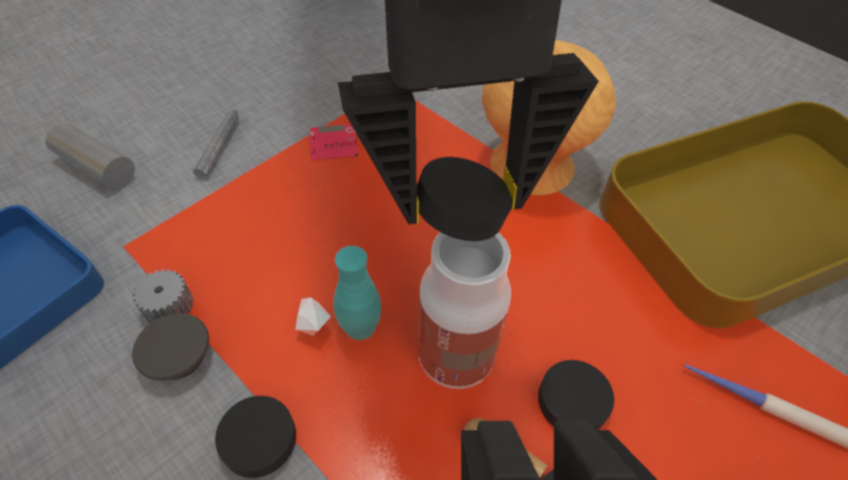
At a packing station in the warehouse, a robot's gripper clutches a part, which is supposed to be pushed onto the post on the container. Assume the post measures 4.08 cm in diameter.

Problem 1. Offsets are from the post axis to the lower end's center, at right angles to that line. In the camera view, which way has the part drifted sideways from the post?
To the left
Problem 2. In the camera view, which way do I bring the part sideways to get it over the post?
To the right
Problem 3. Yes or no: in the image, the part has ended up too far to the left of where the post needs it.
Yes
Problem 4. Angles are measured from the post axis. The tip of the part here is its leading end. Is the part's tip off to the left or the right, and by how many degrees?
The left, 14°
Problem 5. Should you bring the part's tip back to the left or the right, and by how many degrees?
The right, 14°
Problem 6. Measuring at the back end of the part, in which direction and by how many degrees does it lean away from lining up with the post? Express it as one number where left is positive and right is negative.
-14°
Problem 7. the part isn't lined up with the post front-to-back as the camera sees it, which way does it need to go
forward, toward the camera
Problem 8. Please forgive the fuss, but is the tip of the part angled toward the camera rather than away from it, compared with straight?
Yes
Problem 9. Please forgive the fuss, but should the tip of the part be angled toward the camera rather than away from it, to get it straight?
No
